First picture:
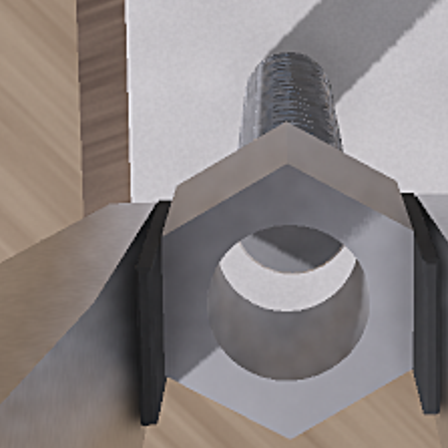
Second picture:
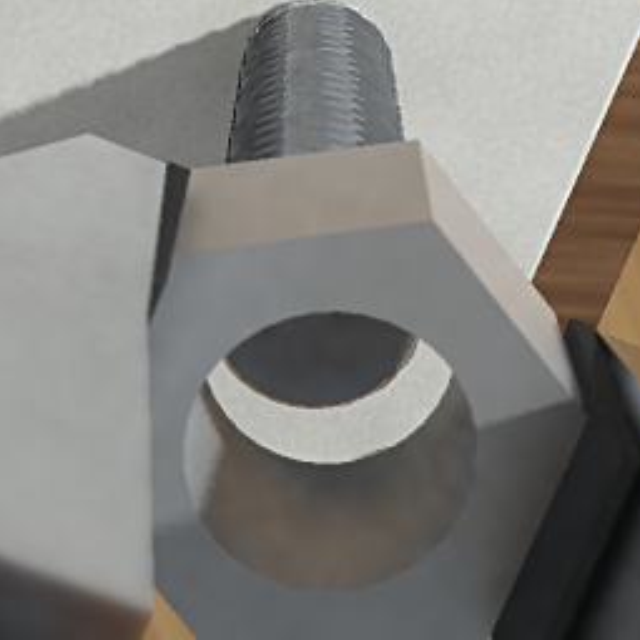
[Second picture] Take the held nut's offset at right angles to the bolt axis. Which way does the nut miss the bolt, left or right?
right
